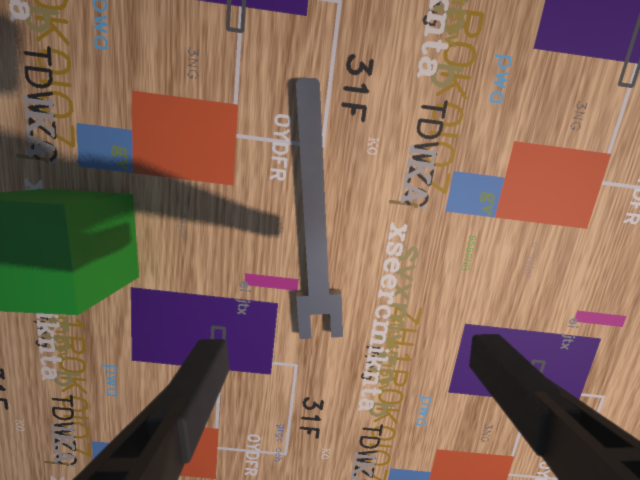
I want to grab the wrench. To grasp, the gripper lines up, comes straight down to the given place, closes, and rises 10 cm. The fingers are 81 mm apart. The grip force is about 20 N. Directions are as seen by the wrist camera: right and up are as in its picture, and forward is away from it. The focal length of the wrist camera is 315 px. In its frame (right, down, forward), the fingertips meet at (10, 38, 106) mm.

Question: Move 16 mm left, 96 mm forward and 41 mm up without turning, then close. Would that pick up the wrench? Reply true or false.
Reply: false

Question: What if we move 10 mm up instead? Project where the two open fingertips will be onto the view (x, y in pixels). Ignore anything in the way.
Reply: (228, 324) and (469, 320)
